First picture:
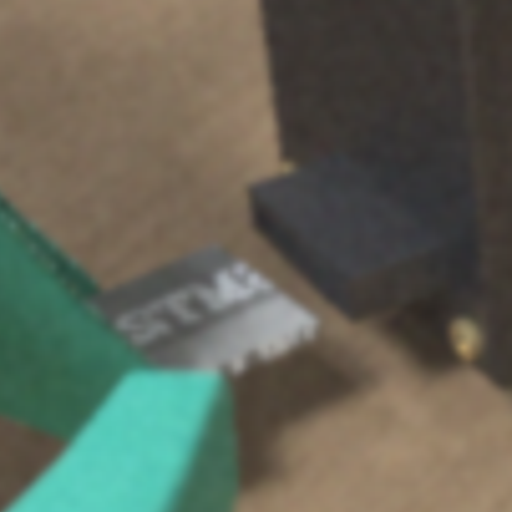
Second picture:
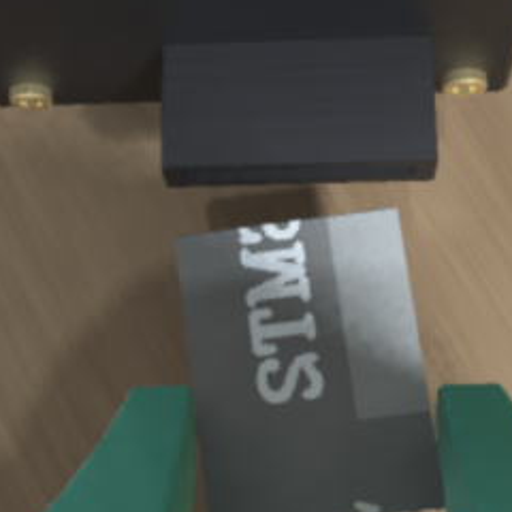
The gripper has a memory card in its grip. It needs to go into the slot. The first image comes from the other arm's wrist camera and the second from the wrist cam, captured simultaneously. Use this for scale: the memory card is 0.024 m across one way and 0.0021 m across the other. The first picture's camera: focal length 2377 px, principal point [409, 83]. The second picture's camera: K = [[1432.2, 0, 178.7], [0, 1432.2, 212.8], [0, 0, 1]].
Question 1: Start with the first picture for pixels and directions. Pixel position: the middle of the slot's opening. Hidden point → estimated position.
[297, 252]

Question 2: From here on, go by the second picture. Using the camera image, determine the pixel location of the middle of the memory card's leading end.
[285, 223]

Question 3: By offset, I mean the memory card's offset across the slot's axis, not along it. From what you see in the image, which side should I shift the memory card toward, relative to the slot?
The right

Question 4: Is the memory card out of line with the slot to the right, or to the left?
left

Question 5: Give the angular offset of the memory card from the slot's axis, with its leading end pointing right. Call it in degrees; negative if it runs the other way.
-7

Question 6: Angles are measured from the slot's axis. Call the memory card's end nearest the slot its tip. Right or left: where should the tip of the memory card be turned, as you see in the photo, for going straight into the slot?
right

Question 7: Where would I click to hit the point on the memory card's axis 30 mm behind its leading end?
[325, 503]

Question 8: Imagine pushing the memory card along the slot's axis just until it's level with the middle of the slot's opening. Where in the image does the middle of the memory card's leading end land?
[284, 186]

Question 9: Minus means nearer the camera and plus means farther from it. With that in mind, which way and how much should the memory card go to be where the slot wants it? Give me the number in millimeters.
-4.3 mm

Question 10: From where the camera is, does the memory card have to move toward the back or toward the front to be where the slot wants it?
front

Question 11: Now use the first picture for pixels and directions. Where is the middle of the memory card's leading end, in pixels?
[265, 286]

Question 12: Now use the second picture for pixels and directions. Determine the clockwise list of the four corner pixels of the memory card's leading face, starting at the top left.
[174, 235], [396, 206], [395, 212], [175, 241]

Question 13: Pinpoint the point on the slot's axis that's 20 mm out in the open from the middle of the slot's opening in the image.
[302, 359]

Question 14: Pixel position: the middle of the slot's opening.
[298, 173]

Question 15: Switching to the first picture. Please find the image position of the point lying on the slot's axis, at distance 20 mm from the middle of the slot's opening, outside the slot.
[152, 304]

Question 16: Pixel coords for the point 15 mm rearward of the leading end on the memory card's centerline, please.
[164, 332]

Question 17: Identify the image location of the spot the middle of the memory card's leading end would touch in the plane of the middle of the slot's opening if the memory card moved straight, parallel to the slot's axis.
[295, 275]

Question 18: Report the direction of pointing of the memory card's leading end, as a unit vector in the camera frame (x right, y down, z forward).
[0.81, -0.34, 0.48]

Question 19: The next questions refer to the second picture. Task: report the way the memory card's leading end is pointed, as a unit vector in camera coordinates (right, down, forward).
[-0.11, -0.95, 0.30]

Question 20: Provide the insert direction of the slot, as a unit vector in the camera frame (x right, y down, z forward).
[0.01, -0.95, 0.30]
